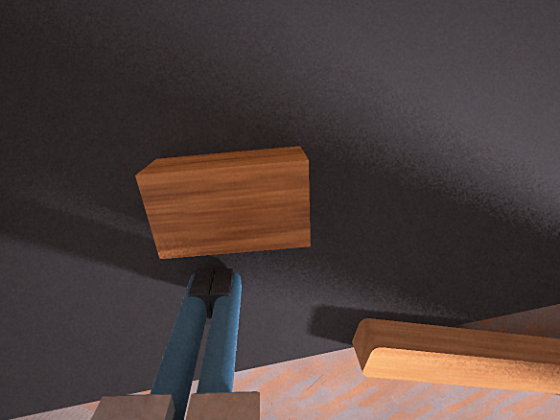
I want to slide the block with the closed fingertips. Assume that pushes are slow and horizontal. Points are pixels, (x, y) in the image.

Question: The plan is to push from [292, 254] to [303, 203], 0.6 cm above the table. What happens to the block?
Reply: It slides, and turns counterclockwise by about 30° (seen from above).

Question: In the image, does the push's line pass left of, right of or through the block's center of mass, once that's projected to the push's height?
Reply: Right of it

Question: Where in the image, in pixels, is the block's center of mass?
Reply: [231, 201]

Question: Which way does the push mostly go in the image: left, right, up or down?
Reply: up
